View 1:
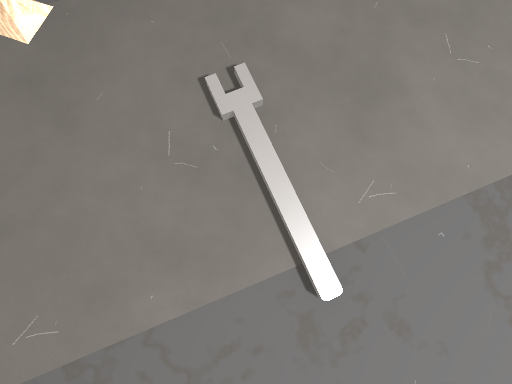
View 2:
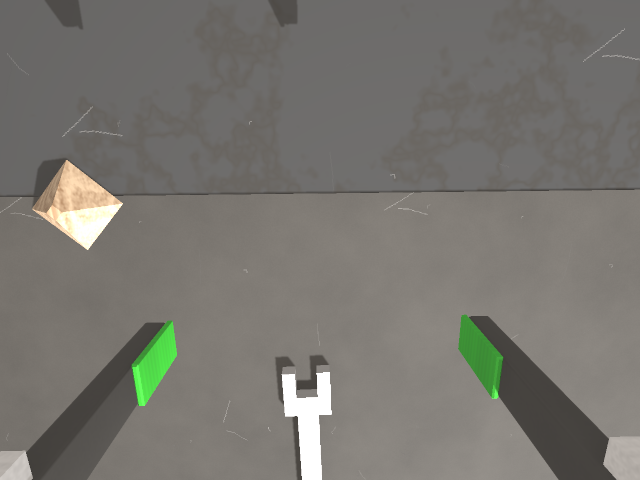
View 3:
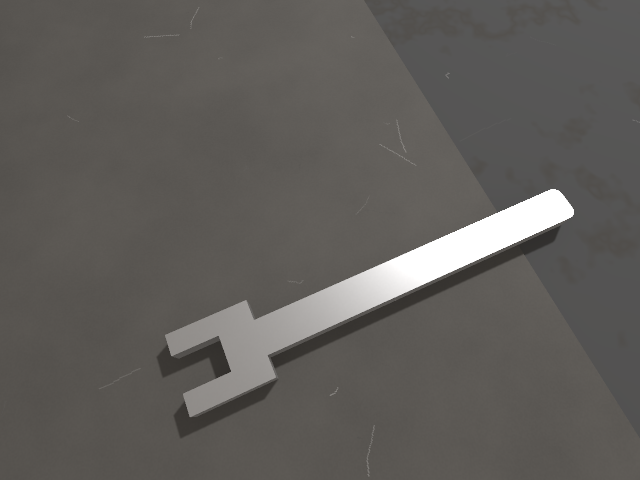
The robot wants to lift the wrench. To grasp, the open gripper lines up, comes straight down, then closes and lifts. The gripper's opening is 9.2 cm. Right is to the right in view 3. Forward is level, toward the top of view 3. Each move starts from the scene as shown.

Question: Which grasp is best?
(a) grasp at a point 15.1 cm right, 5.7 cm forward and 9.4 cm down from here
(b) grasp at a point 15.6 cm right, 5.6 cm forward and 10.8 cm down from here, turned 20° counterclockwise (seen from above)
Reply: (b)
